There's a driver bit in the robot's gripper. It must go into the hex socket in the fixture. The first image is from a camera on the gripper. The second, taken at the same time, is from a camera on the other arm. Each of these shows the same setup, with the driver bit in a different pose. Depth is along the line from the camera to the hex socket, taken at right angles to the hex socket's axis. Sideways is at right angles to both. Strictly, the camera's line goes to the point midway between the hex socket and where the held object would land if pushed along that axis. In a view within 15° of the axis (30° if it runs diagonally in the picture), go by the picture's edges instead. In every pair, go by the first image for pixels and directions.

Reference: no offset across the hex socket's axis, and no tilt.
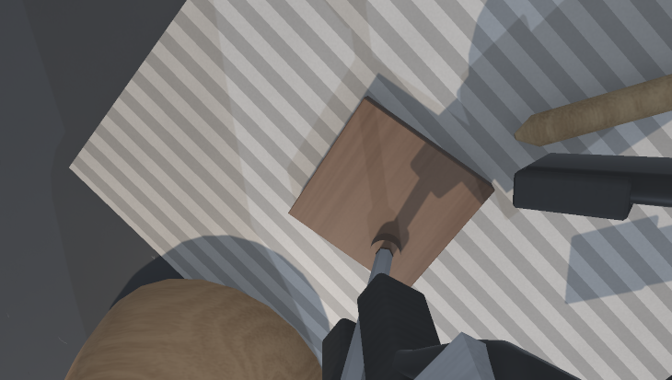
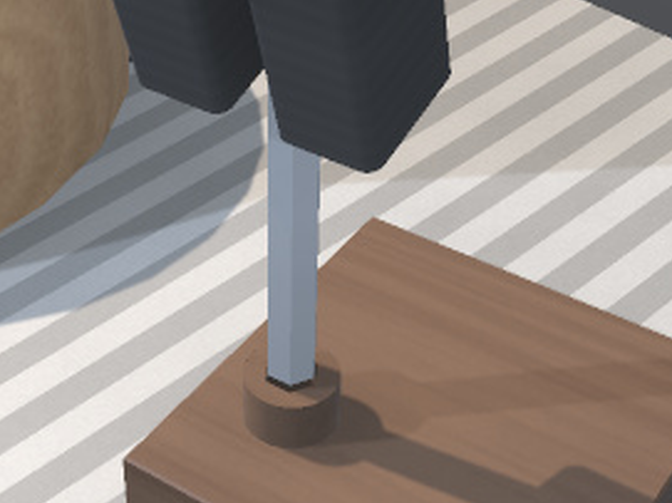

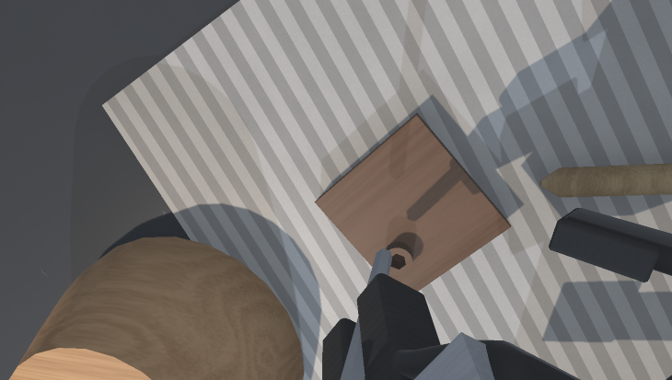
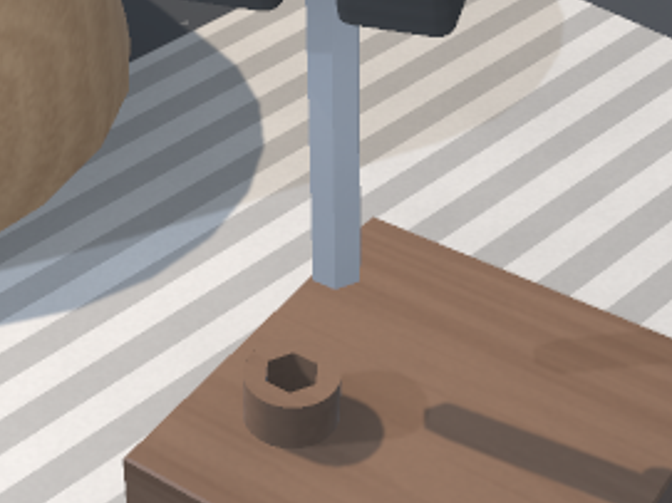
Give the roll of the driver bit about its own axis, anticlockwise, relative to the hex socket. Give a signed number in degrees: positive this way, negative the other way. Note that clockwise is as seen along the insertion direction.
-1
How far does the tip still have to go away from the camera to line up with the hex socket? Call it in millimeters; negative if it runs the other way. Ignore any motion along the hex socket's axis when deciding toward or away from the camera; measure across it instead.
5.0
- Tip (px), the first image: [384, 255]

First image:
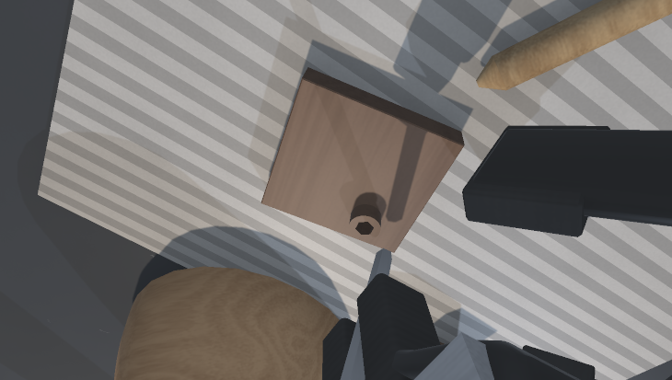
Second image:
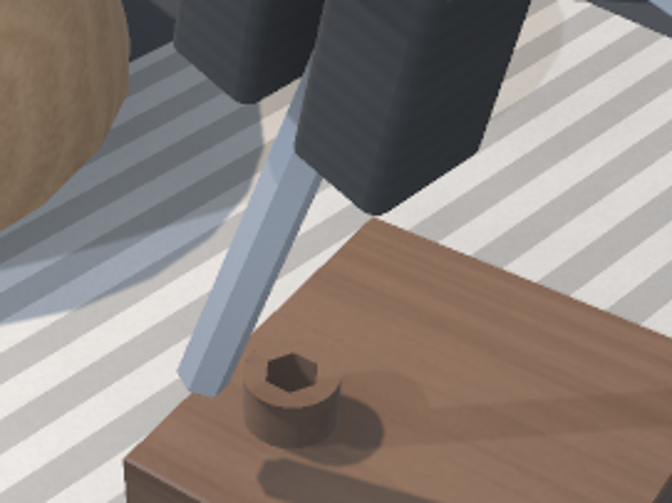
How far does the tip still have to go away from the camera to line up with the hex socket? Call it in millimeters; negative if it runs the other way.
-7.5
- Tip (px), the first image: [384, 255]

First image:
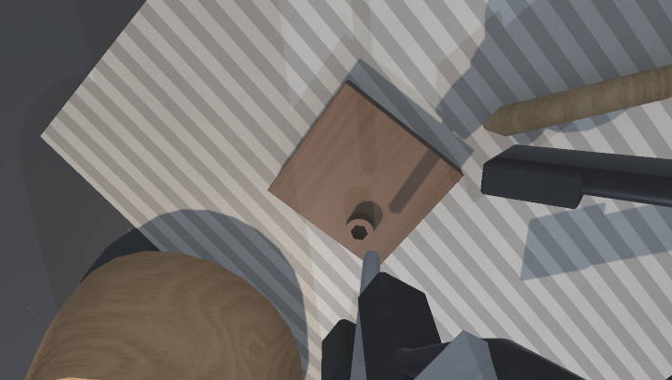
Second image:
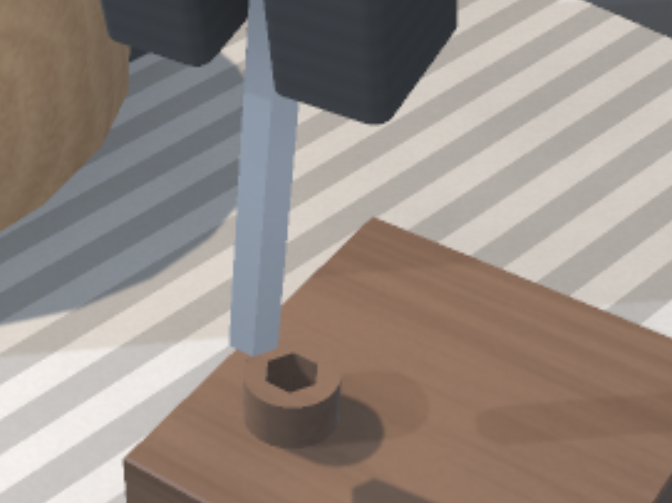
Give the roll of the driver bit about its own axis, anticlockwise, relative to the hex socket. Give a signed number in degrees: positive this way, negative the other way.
4
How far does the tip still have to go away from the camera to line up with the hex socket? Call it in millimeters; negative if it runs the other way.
-3.4
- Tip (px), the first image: [371, 257]

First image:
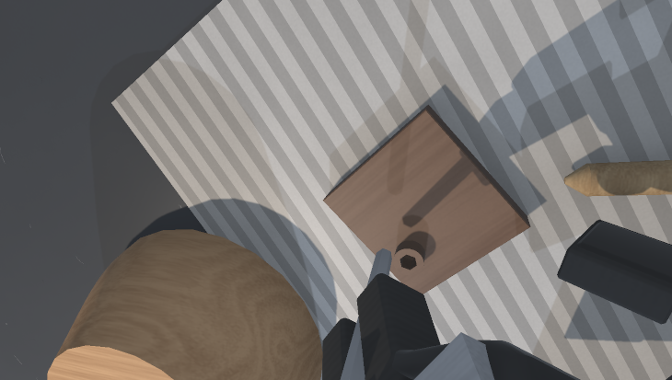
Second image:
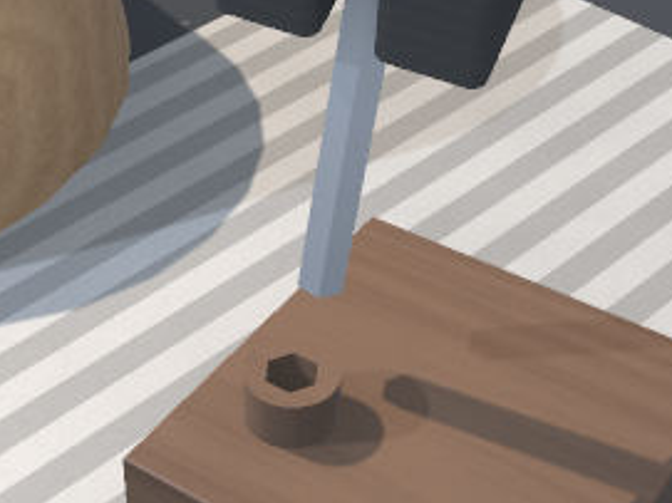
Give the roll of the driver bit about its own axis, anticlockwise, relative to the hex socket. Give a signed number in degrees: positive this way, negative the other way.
-3
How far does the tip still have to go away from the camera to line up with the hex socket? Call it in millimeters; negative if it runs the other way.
2.9
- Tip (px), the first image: [384, 255]

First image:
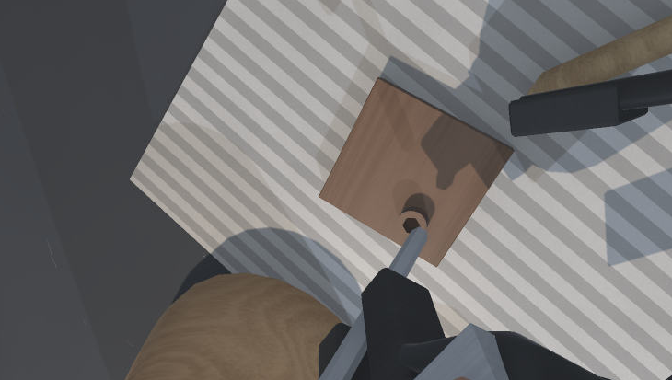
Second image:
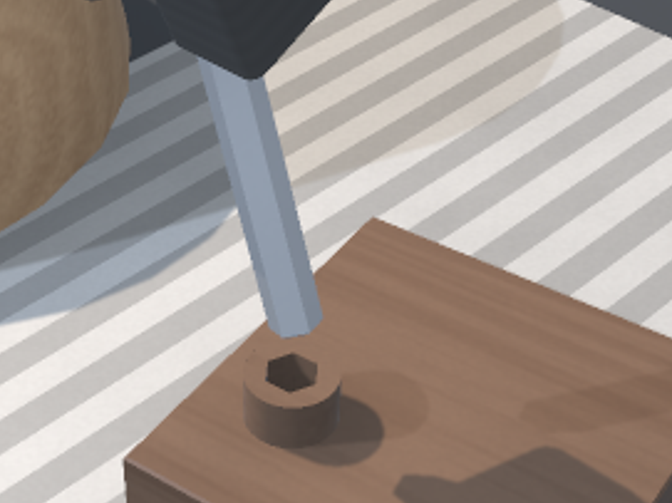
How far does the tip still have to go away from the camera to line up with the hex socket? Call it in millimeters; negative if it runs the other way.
2.3
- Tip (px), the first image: [420, 233]
